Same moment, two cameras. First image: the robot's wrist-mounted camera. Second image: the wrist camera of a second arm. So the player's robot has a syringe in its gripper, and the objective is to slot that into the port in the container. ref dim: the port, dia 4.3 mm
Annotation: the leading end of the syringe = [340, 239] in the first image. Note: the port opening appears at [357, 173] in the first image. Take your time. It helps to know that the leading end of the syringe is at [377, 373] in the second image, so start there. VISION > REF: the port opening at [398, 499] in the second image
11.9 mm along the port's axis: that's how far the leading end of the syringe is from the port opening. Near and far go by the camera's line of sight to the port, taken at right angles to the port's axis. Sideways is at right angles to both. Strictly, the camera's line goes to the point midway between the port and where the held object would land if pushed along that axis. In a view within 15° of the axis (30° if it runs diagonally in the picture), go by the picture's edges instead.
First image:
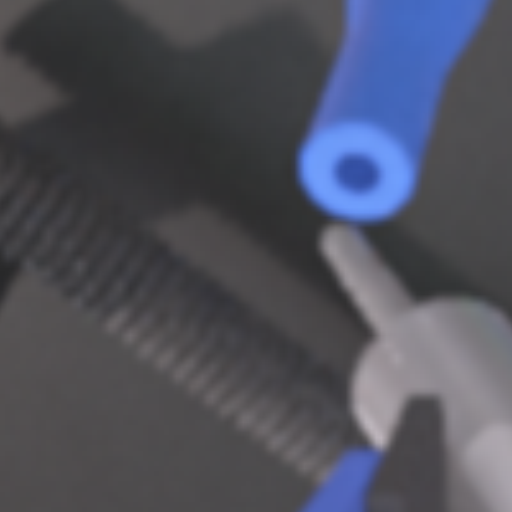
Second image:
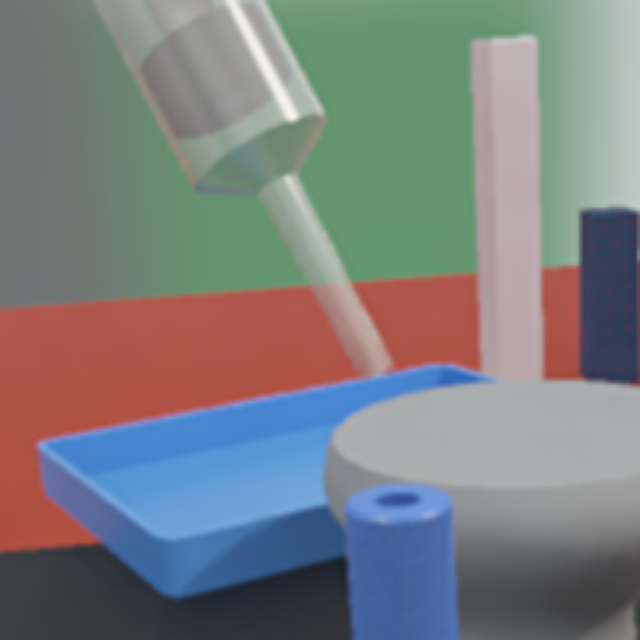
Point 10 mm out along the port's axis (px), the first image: [336, 236]
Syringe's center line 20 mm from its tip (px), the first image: [430, 363]
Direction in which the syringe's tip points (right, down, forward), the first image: [-0.49, -0.45, 0.74]
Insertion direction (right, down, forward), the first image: [0.00, -0.54, 0.84]
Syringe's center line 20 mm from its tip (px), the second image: [269, 171]
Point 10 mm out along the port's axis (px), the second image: [392, 393]
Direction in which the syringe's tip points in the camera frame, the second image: [0.47, 0.88, 0.04]
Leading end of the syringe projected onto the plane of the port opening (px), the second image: [385, 501]
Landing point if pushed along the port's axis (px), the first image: [365, 164]

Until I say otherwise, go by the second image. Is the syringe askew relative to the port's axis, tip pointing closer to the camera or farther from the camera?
Closer

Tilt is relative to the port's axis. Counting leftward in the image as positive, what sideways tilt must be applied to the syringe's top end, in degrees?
-25°

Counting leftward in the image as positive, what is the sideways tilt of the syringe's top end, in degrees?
25°

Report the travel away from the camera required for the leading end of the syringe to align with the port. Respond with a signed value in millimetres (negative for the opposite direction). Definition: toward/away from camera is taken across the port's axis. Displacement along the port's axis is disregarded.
0

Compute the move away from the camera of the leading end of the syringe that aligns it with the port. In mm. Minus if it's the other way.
0
